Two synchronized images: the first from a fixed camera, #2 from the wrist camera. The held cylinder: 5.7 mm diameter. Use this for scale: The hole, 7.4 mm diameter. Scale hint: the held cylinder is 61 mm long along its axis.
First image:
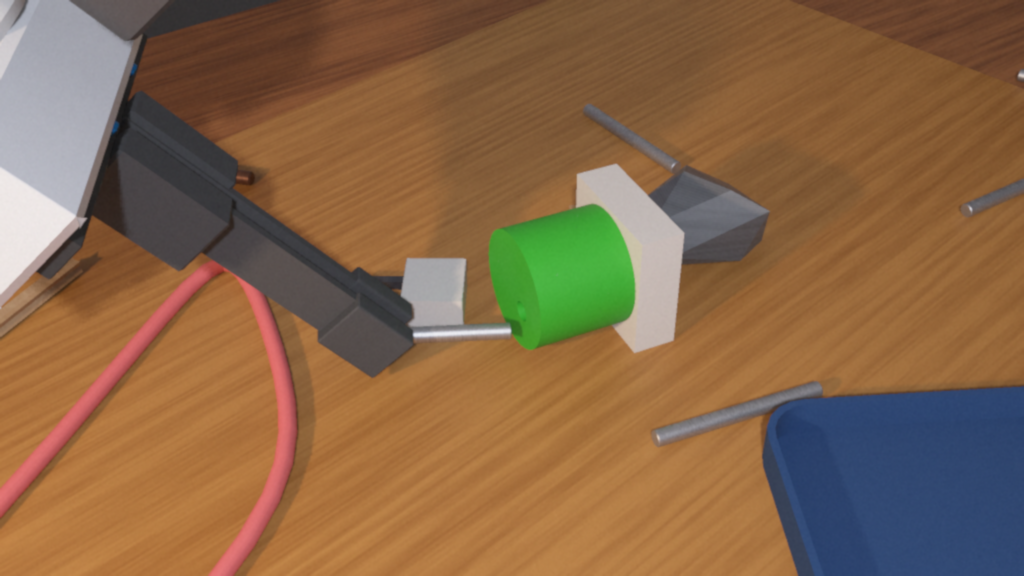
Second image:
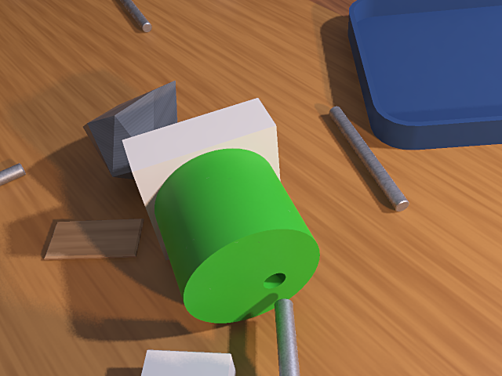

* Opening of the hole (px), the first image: (521, 311)
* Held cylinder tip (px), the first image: (510, 330)
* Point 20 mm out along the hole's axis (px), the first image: (467, 327)
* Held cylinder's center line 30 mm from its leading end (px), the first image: (423, 334)
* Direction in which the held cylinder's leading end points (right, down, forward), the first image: [0.99, -0.04, 0.09]
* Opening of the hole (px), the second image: (274, 280)
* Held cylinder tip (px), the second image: (283, 303)
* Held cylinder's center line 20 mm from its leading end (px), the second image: (288, 364)
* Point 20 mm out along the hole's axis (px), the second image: (302, 336)
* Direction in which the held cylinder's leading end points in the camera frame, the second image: [-0.03, -0.72, 0.70]
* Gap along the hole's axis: 4.5 mm
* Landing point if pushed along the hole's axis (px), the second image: (277, 291)
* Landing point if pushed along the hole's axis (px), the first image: (522, 327)
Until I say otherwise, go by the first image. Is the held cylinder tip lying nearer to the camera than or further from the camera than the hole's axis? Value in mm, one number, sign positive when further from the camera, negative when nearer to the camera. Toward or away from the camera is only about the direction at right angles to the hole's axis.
4.1
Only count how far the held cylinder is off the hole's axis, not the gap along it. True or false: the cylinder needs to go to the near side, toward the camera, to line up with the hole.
True
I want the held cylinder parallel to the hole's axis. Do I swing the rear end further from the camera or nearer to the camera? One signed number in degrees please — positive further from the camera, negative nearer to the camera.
-12.7
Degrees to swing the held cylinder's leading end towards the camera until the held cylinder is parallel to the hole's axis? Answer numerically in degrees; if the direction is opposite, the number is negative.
-12.7
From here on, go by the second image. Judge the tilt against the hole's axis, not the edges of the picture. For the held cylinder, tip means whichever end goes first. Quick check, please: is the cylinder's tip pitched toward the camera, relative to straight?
No
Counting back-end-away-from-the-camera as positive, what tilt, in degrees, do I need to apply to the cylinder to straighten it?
5.6 degrees
